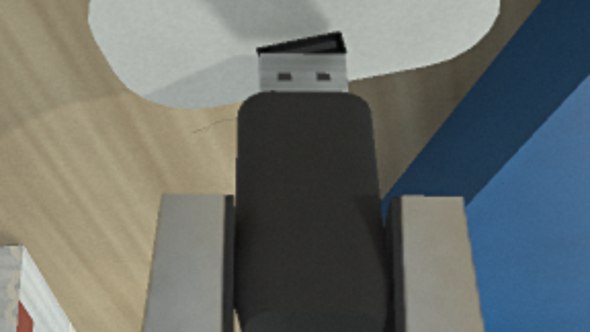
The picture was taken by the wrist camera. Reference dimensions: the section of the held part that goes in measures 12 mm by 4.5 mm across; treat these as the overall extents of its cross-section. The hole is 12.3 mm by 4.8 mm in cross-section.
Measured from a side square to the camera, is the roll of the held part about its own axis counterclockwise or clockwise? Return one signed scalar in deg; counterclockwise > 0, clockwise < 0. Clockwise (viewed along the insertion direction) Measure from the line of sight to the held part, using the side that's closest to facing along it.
-5

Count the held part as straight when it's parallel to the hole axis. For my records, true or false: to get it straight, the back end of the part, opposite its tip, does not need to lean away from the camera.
False

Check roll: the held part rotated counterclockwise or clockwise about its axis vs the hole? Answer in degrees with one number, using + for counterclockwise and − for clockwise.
-17

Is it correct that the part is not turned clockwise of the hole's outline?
No

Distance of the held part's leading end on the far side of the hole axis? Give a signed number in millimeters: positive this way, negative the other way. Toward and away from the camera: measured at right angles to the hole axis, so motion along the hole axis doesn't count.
0.1
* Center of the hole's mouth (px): (301, 50)
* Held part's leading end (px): (302, 66)
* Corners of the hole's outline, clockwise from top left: (254, 48), (340, 30), (347, 53), (264, 70)
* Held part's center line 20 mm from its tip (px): (305, 157)
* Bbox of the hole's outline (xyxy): [254, 30, 347, 70]
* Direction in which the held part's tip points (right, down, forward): [0.00, -0.79, 0.61]
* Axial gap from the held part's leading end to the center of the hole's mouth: 2.8 mm
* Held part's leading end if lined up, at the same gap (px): (302, 66)
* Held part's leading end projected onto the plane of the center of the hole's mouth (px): (301, 51)
